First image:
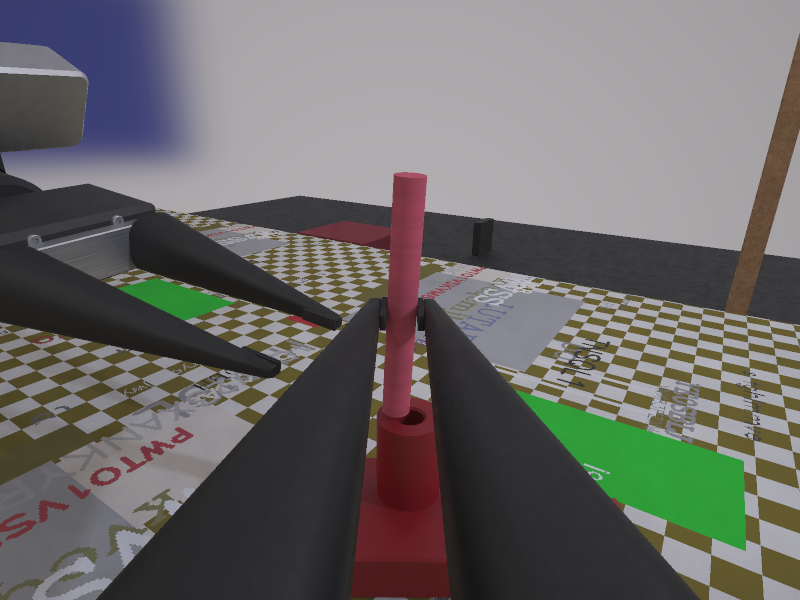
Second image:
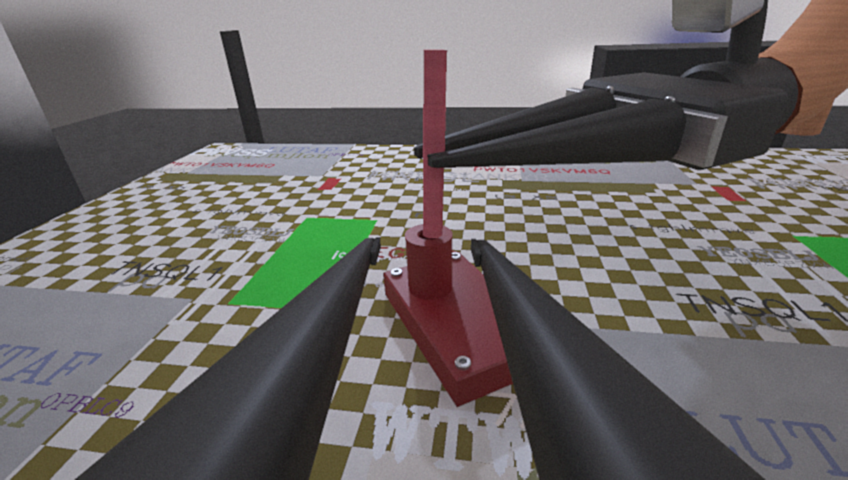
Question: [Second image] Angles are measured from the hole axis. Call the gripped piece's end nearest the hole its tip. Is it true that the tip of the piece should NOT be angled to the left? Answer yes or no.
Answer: yes

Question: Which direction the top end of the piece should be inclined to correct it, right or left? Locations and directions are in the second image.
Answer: It should be inclined to the left.

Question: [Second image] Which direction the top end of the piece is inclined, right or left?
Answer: It is inclined to the right.

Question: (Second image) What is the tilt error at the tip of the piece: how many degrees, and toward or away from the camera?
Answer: 4° toward the camera

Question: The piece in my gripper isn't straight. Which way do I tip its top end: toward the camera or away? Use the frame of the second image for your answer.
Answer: Toward the camera.

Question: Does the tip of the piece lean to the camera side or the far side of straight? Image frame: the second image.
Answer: It leans to the camera side, by 4°.

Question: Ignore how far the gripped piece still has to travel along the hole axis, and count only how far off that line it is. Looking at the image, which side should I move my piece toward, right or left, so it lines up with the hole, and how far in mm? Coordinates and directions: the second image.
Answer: Left, 1.8 mm

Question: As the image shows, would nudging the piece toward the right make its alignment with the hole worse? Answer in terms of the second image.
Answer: Yes

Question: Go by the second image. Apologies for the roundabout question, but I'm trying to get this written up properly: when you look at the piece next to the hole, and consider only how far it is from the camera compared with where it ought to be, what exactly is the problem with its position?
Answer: It's too close to the camera

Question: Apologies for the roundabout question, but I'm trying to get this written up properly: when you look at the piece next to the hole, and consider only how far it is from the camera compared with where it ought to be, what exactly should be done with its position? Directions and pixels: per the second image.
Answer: Move it farther from the camera
